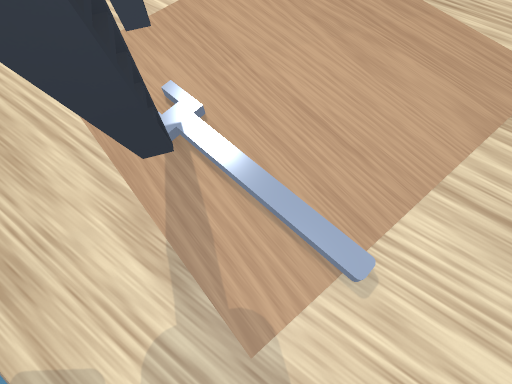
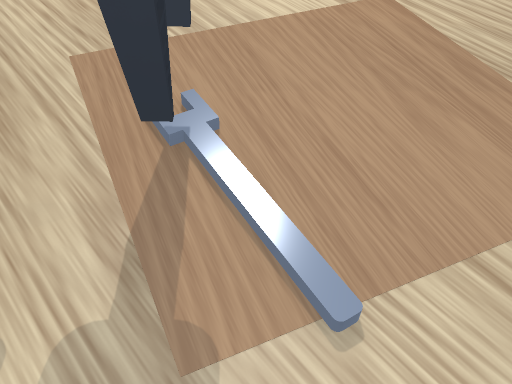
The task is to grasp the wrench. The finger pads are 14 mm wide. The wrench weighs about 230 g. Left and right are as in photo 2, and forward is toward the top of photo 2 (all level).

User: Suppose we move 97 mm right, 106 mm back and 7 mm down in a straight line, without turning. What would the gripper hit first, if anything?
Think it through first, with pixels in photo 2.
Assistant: Path of the gripper's tip: (169, 65) to (390, 237)
Height above the table: 56 mm to 49 mm
Nothing is in the way.
Answer: Nothing
